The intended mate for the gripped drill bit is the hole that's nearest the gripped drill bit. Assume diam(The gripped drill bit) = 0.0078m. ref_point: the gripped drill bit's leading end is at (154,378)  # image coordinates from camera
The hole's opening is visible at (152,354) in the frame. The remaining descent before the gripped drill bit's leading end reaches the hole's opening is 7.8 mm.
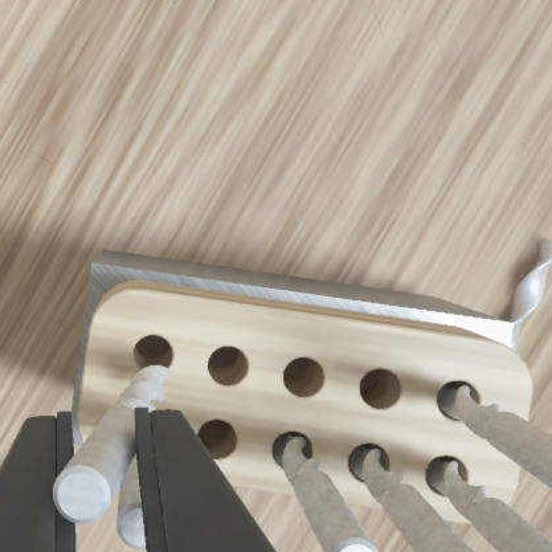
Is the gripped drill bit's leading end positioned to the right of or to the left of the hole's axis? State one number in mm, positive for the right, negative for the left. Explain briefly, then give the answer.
Leading end at (154,378), hole at (152,354)
Gap along the axis ≈ 7.8 mm
Pushed straight in, it lands at (154,372)
Its miss has a component of 1.5 px to the right
Scale that way ≈ 4.32 px/mm
Offset = 1.5 / 4.32 = 0.3 mm
=> 0.3
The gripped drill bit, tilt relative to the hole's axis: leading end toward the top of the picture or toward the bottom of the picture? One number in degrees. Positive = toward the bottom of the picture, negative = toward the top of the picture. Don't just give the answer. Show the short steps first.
Leading end at (154,378)
50 mm back along its center line: (125,425)
If it were straight, that would be at (156,429)
The difference has a component of 2.9 px toward the top of the picture
At about 5.67 px/mm, that's 2.9 / 5.67 = 0.5 mm
Its rear end leans asin(0.5 / 50) = 1° that way, so its leading end points toward the bottom of the picture
=> 1
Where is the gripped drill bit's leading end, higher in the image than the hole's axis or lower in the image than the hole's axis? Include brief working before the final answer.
Leading end at (154,378), hole at (152,354)
Gap along the axis ≈ 7.8 mm
Pushed straight in, it lands at (154,372)
Its miss has a component of 17.3 px toward the bottom of the picture
Scale that way ≈ 4.27 px/mm
Offset = 17.3 / 4.27 = 4.1 mm
=> Lower
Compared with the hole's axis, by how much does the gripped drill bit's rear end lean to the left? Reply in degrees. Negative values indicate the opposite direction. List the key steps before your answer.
Leading end at (154,378)
50 mm back along its center line: (125,425)
If it were straight, that would be at (156,429)
The difference has a component of 31.6 px to the left
At about 5.74 px/mm, that's 31.6 / 5.74 = 5.5 mm
Its rear end leans asin(5.5 / 50) = 6° that way, so its leading end points to the right
=> 6
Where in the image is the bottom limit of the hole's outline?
(152,374)
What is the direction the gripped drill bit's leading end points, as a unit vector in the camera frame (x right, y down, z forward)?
[0.21, -0.02, 0.98]
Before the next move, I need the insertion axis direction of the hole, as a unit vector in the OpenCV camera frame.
[0.10, -0.03, 0.99]
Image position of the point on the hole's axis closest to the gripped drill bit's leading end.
(153,360)
